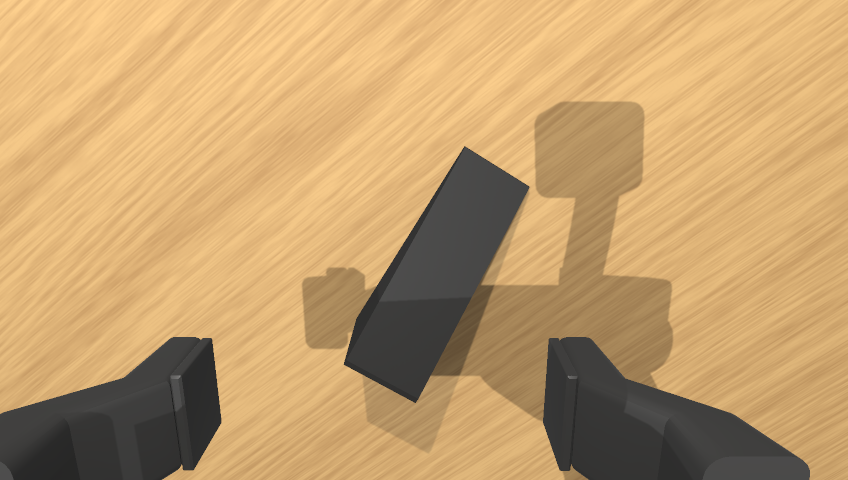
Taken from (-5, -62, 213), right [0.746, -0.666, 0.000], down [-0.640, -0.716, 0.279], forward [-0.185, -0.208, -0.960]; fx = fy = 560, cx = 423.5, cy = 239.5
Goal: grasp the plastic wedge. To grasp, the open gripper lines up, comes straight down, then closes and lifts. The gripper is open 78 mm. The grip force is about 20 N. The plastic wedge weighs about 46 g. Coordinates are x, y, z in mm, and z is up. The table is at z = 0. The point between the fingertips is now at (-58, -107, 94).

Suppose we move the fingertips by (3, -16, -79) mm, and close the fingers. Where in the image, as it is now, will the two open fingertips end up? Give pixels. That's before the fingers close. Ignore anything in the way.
(327, 296) and (533, 296)

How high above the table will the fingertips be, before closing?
15 mm

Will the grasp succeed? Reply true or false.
true

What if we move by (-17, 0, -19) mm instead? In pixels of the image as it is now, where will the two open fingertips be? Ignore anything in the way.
(202, 379) and (483, 379)
